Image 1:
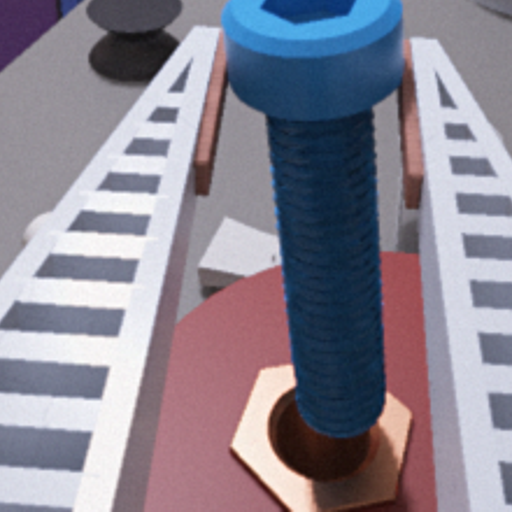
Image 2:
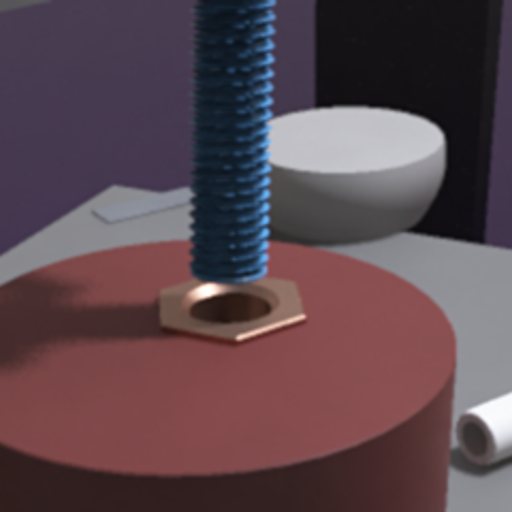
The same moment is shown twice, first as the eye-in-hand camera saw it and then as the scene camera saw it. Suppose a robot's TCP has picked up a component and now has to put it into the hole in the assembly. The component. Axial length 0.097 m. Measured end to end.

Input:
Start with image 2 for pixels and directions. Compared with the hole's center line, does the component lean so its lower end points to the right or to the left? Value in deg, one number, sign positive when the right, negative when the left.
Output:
-2
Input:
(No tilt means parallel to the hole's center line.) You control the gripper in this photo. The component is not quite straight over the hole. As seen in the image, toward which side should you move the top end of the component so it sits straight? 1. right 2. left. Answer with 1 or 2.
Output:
2
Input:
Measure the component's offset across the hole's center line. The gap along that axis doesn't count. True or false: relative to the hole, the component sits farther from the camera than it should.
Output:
False
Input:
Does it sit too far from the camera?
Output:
No.
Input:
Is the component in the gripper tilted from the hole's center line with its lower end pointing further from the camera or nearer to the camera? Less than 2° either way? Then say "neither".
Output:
Nearer
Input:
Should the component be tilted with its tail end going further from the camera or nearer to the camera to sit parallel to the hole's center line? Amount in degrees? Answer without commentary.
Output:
Nearer, 6°
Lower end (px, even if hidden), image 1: (341, 399)
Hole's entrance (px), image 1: (323, 428)
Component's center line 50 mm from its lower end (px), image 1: (327, 216)
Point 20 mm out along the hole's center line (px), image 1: (328, 364)
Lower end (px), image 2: (227, 273)
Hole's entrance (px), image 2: (230, 302)
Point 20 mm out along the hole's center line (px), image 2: (228, 228)
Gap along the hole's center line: 0.0094 m
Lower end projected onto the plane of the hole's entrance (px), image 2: (228, 308)
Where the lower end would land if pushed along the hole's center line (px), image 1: (338, 428)
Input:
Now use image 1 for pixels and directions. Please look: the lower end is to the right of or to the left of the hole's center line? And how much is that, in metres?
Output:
Right, 0.0034 m
